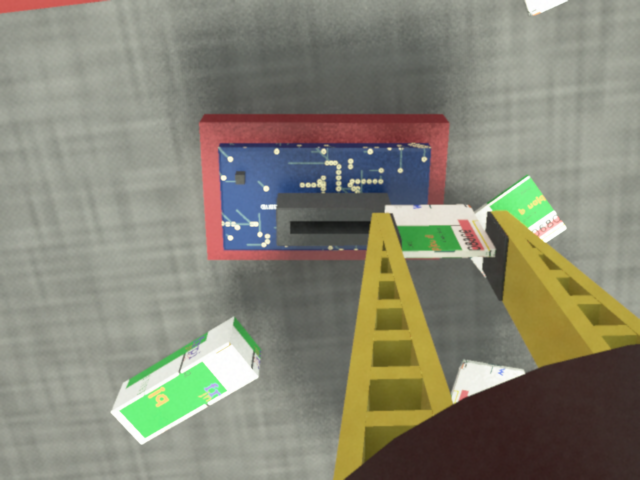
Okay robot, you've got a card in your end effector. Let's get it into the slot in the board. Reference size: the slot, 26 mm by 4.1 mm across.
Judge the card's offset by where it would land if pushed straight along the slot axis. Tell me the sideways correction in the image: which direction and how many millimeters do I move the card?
Left, 27.5 mm
